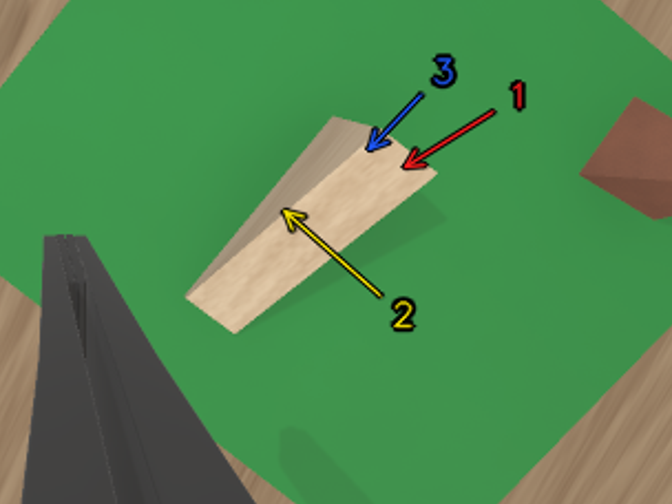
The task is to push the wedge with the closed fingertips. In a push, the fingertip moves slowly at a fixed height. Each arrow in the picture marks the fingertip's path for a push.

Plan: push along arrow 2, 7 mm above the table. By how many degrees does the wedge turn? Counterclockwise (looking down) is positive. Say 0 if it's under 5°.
-33
